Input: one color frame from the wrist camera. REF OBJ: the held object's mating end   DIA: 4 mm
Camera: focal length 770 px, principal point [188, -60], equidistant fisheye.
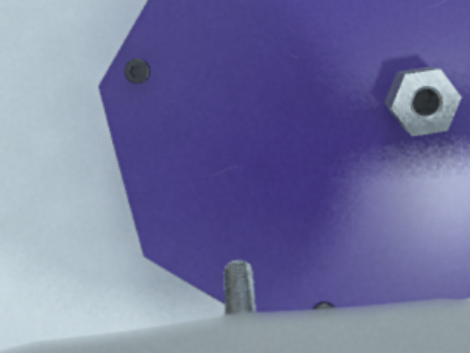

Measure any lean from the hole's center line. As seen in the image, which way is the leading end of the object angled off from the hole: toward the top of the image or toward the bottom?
top
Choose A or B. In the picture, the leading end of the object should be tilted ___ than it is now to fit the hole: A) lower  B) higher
A
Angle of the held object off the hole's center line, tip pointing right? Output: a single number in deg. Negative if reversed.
-6
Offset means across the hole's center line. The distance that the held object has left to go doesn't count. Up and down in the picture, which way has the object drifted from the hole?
Down
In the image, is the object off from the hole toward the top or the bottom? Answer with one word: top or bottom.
bottom
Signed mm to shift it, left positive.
-31.9 mm
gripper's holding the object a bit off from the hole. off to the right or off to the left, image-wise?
to the left
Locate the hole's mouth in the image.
[426, 102]
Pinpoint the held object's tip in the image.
[238, 271]
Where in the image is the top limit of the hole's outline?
[426, 88]
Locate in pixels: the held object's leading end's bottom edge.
[238, 282]
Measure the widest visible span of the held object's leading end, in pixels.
29 px
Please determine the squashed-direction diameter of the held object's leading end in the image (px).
23 px
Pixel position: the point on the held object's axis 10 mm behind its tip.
[240, 312]
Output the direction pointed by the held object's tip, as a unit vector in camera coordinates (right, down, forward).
[0.03, -0.14, 0.99]
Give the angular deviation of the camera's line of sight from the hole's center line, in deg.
11°
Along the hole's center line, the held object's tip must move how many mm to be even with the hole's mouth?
Hard to tell from nearly end-on: probably 30 to 45 mm. A look from the side would help.
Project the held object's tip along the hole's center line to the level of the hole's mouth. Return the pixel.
[254, 211]
